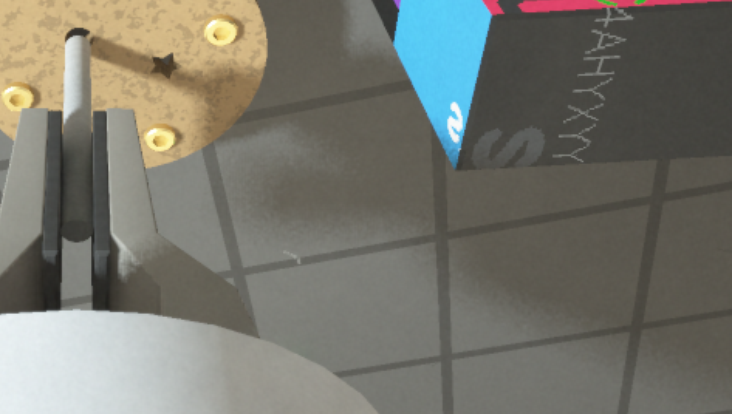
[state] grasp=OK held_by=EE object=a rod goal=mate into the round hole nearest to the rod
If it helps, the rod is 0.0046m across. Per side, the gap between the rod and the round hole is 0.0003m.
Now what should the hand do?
It's lined up and straight, so guide it straight in.
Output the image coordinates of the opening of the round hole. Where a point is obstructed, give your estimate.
(79, 39)
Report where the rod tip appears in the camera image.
(77, 45)
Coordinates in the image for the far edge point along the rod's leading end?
(77, 56)
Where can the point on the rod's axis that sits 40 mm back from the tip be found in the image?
(77, 206)
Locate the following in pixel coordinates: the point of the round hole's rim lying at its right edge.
(93, 39)
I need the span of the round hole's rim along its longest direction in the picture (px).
29 px
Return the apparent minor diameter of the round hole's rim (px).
23 px
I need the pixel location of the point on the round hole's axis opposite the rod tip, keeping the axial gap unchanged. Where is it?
(79, 45)
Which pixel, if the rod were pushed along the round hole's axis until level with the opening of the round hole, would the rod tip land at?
(77, 40)
